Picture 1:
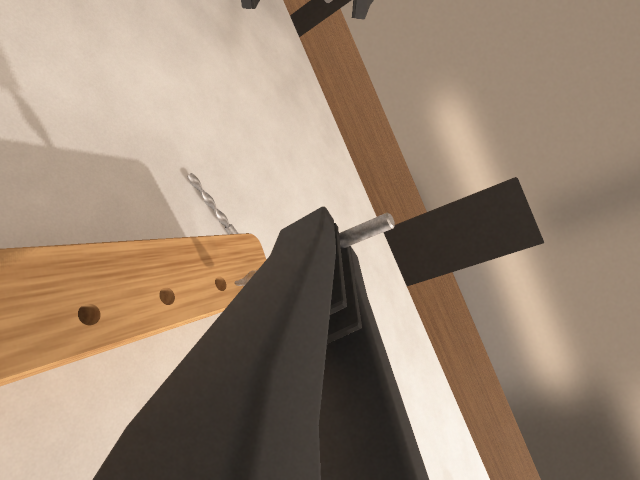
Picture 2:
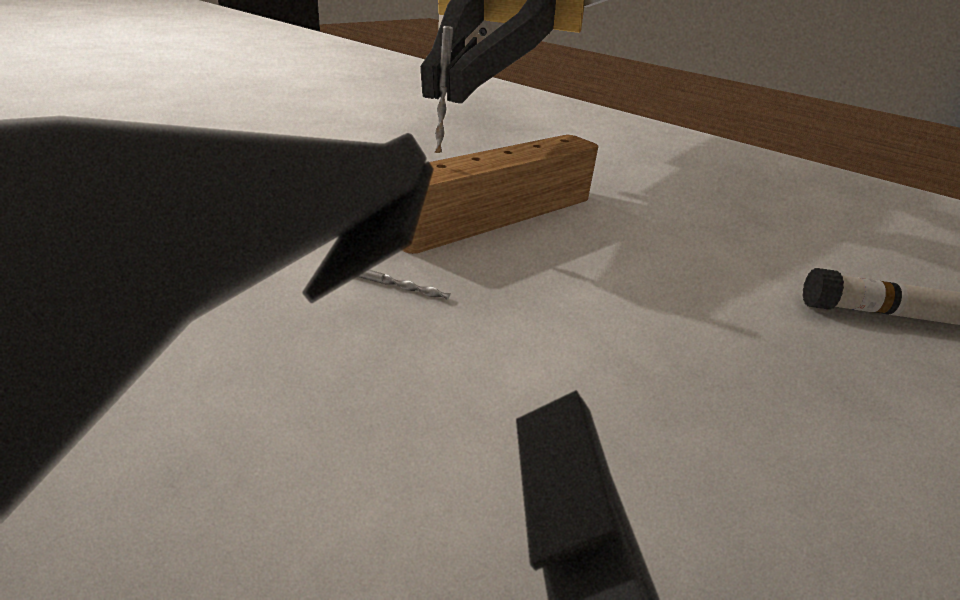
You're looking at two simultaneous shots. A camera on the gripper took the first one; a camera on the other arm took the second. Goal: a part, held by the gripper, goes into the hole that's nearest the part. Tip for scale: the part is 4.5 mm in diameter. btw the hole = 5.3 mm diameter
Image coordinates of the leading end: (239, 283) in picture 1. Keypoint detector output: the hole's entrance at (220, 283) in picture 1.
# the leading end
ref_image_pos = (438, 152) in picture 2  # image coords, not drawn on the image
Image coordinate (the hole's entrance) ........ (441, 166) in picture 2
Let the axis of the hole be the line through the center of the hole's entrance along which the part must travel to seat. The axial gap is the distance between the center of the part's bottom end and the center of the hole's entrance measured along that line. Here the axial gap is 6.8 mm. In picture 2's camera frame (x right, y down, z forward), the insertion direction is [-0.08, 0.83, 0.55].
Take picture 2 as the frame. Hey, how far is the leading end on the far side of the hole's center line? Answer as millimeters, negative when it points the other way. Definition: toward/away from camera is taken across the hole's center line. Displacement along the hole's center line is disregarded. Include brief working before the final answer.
Picture 2: leading end at (438, 152), hole at (441, 166)
Picture 1: leading end at (239, 283), hole at (220, 283)
Let g be the gap along the axis, d the offset away from picture 2's camera, and s the offset to the right in picture 2
s ≈ -1.9 mm
In picture 2 it looks 6.8 mm out along the axis: 0.94 g + 0.34 d = 6.8
In picture 1 it looks 5.5 mm out along the axis: 0.75 g - 0.45 d - 0.48 s = 5.5
Solving: g = 6.8 mm, d = 1.2 mm
=> +1.2
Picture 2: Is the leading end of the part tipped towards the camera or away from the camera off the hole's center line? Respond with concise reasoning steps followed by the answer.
If it were straight, the part would be seen about 71° from end-on
It's seen about 73° from end-on
Its rear end leans 73 - 71 = 2° away from the camera, so its leading end points towards the camera
=> Towards
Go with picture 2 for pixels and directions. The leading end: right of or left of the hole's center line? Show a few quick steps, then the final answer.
Leading end at (438, 152), hole at (441, 166)
Gap along the axis ≈ 6.8 mm
Pushed straight in, it lands at (437, 165)
Its miss has a component of 3.8 px left
Scale that way ≈ 1.98 px/mm
Offset = 3.8 / 1.98 = 1.9 mm
=> Left
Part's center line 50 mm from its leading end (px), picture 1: (368, 229)
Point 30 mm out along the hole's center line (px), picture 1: (291, 254)
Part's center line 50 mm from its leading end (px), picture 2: (446, 43)
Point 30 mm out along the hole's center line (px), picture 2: (443, 105)
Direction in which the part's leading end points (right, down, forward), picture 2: [-0.12, 0.84, 0.52]
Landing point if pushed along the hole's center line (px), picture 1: (224, 289)
